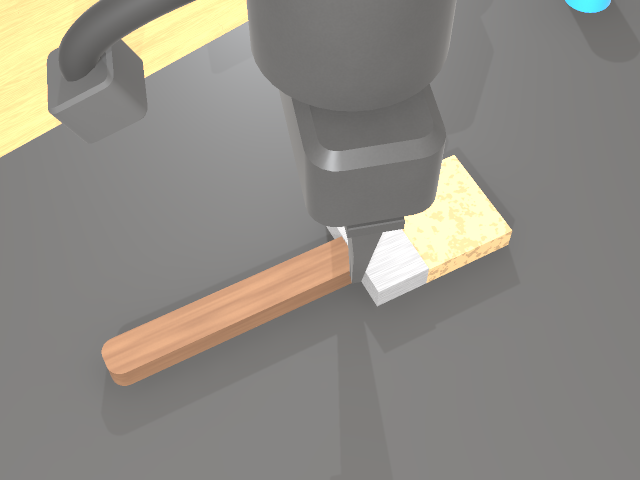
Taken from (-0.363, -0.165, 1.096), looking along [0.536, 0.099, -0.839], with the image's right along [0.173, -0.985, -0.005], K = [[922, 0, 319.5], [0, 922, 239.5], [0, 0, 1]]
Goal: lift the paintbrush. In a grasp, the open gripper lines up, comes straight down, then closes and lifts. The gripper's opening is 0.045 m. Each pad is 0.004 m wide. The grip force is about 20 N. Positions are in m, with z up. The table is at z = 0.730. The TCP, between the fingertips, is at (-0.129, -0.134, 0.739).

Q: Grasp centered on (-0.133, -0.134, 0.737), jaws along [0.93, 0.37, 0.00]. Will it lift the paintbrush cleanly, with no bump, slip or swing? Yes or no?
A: Yes
